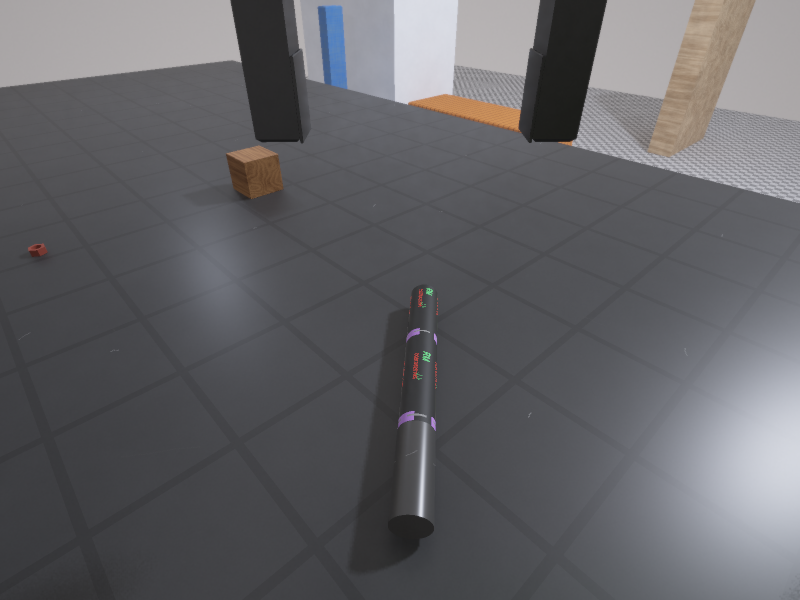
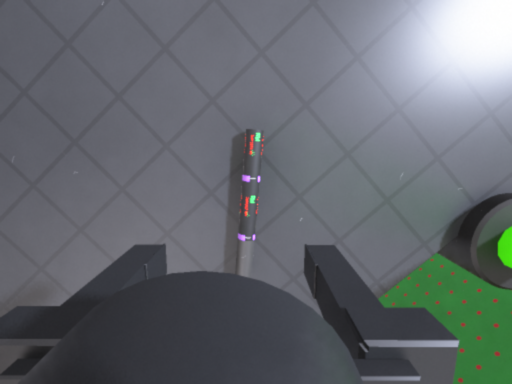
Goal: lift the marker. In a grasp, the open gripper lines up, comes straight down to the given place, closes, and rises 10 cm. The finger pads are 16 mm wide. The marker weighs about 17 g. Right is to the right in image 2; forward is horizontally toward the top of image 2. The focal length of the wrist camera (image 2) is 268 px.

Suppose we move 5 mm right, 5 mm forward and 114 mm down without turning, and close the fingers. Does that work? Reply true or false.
true

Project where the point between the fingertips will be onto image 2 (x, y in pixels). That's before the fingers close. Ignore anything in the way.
(249, 202)

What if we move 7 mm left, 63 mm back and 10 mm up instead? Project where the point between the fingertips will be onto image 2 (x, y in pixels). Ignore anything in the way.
(222, 381)

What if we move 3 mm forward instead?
(235, 252)
